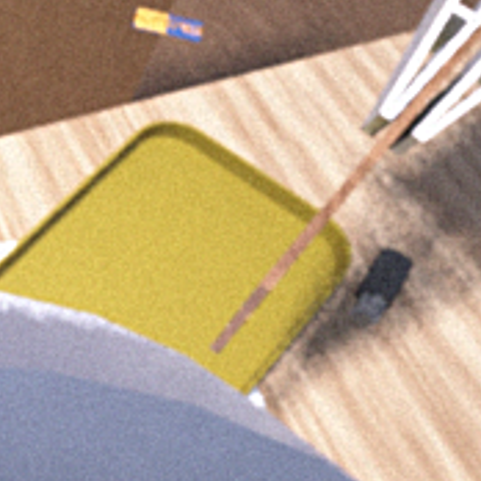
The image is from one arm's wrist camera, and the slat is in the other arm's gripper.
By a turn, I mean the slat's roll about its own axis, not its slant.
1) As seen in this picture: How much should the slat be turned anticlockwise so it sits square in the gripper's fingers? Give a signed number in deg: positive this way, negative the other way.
-7

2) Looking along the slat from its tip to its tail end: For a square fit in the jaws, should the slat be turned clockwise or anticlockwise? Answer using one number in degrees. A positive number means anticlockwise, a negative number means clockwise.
-7

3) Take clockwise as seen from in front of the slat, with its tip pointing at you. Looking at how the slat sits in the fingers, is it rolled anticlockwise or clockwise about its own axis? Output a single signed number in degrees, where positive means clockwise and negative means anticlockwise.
-7
